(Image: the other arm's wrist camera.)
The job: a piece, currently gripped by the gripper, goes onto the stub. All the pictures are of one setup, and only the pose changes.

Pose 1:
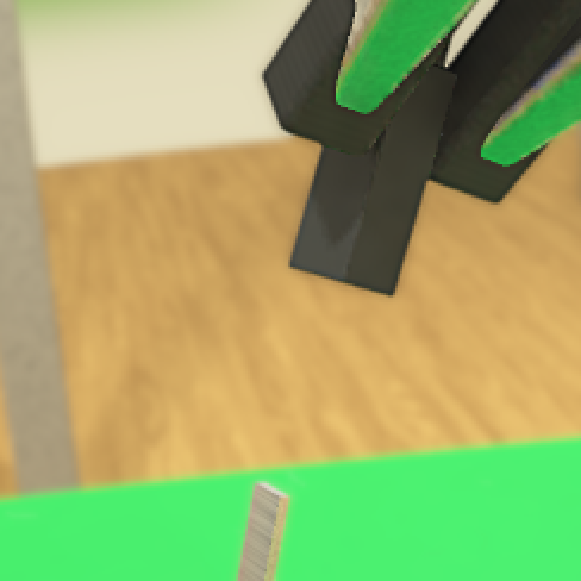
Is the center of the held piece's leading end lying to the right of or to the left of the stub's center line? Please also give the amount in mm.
3.0 mm right
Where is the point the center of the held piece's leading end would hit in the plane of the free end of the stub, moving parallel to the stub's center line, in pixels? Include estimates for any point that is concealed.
[295, 513]

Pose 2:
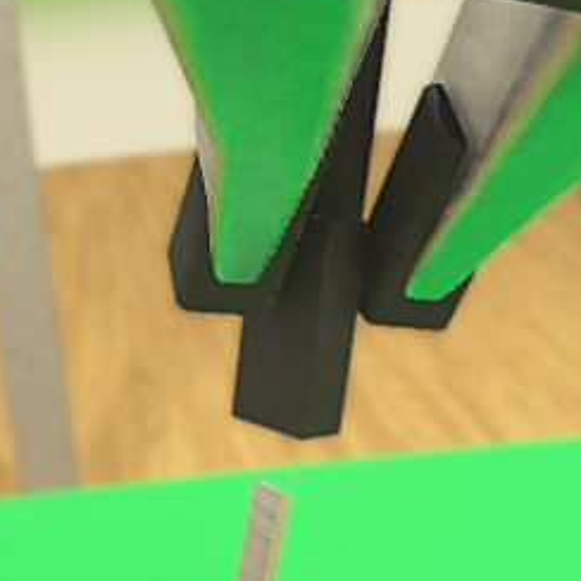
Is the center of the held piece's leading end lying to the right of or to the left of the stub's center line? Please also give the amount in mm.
0.1 mm right
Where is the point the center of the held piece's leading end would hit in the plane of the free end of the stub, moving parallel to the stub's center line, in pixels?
[272, 492]

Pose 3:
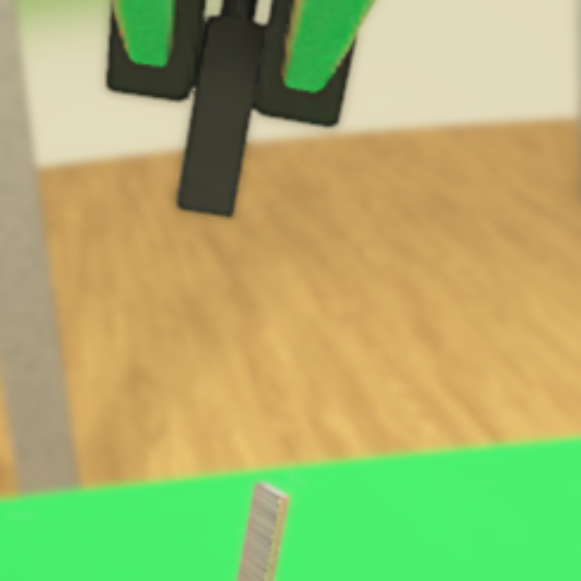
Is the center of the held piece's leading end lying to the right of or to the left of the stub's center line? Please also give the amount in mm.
13.5 mm left
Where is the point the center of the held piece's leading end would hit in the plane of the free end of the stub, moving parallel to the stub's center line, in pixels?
[166, 430]

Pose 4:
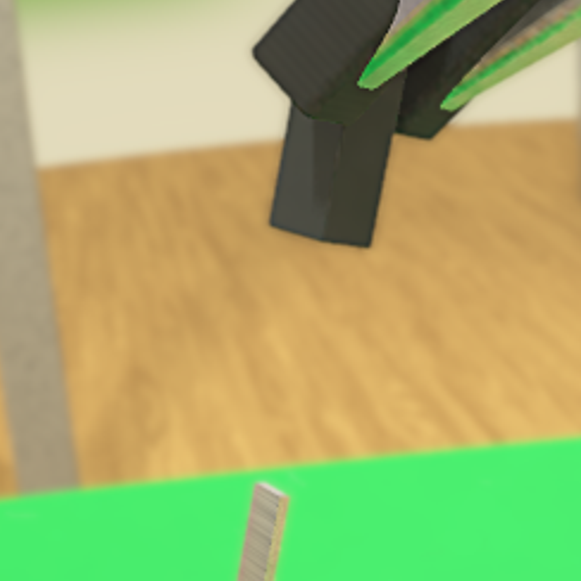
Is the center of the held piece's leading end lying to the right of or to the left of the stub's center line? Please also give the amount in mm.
0.1 mm left
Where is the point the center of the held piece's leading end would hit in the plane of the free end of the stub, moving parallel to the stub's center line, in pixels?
[271, 488]

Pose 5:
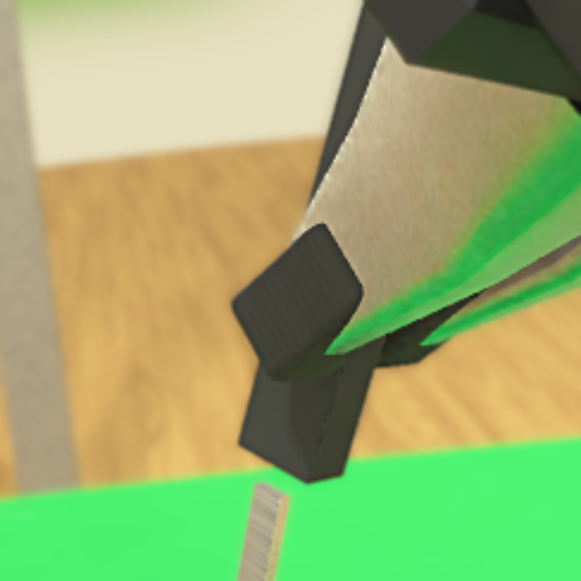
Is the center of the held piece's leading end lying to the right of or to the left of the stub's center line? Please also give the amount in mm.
1.3 mm right
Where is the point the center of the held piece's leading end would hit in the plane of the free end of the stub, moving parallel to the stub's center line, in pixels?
[283, 493]

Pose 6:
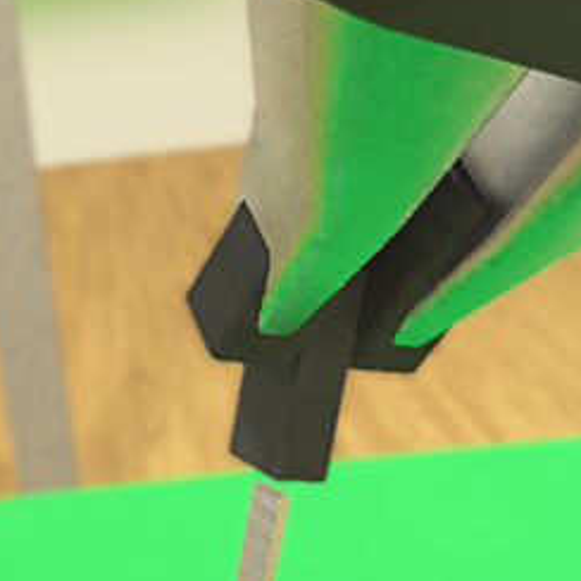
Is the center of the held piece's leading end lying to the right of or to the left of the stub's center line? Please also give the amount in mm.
0.0 mm
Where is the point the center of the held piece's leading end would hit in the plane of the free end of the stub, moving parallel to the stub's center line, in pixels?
[272, 489]

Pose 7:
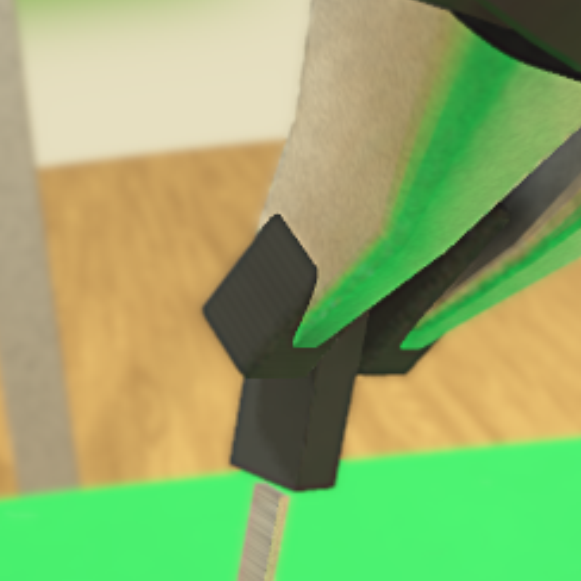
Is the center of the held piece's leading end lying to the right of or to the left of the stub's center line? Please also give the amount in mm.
0.7 mm right
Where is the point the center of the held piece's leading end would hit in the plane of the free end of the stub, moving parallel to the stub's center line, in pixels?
[278, 492]
